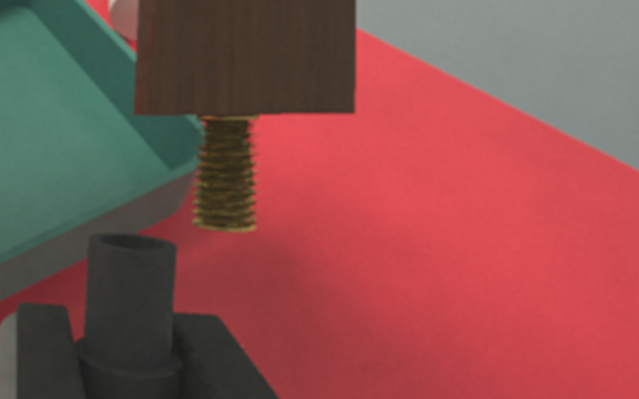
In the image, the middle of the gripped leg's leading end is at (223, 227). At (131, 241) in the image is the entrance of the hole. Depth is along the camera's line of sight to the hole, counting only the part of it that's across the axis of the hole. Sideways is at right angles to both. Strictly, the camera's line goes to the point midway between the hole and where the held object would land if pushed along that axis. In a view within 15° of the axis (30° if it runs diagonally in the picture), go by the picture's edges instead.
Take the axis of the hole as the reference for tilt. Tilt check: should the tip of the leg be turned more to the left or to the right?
left

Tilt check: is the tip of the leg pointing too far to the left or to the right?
right

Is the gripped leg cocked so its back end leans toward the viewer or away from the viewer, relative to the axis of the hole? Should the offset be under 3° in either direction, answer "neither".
neither

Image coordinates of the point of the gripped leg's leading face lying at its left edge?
(192, 225)

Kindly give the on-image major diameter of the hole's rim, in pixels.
66 px

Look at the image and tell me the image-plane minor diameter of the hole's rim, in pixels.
13 px

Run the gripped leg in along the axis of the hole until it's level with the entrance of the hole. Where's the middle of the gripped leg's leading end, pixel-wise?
(222, 248)

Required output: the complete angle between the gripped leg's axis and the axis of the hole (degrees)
2°
